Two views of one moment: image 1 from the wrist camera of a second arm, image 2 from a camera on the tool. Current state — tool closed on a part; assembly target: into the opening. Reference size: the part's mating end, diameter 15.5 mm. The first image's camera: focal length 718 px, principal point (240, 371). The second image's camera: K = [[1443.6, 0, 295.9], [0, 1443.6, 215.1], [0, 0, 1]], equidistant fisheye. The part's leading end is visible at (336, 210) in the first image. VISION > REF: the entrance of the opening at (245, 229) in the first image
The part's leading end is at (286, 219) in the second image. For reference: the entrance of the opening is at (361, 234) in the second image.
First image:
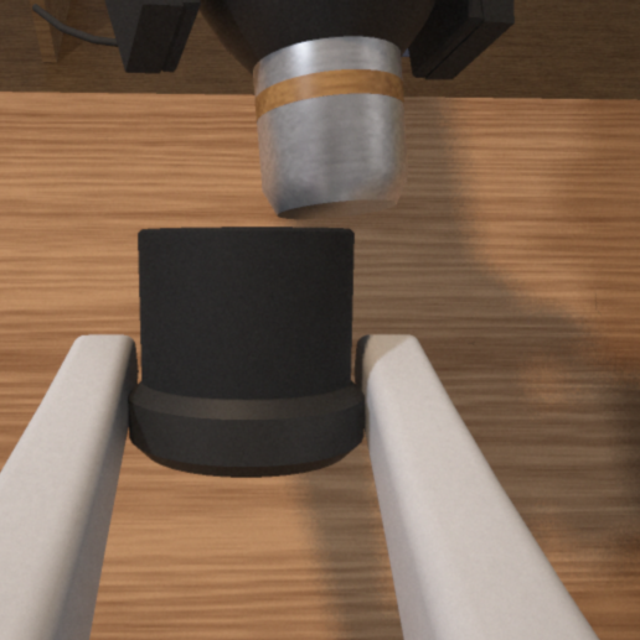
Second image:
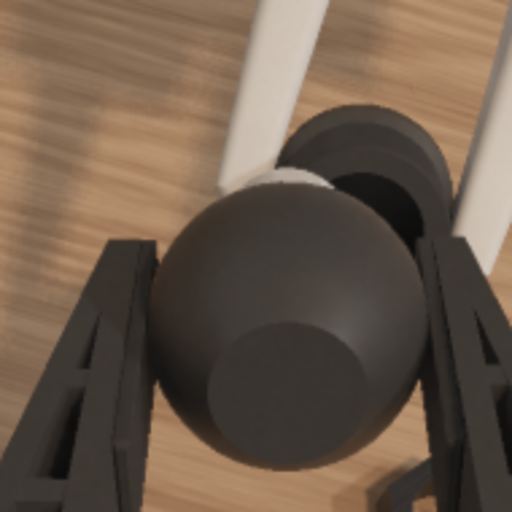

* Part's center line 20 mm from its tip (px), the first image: (322, 18)
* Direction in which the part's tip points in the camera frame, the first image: [0.08, 0.99, 0.08]
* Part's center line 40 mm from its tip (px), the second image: (287, 362)
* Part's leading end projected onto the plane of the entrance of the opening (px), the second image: (287, 215)
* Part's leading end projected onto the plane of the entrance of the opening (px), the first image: (335, 229)
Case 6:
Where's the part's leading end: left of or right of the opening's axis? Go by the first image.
Right
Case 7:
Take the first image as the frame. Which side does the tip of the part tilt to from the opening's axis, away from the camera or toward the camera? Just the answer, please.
Toward
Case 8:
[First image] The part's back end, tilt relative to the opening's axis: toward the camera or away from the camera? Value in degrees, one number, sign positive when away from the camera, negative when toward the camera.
5
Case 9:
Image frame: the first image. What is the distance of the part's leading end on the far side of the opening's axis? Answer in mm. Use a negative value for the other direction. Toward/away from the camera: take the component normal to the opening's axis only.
1
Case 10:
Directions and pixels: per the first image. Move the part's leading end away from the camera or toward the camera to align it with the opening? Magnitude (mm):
Toward, 1 mm
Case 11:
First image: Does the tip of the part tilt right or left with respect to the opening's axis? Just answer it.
Right
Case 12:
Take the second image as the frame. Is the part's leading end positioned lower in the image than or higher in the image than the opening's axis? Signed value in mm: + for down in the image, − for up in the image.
-2
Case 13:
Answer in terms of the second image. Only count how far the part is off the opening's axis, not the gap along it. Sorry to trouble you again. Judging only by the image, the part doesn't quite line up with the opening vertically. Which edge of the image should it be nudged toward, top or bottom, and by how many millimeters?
Bottom, 2 mm
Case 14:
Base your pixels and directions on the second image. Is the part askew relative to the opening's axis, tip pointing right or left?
Left
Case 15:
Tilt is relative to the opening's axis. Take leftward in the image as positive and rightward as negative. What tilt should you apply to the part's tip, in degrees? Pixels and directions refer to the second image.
-3°
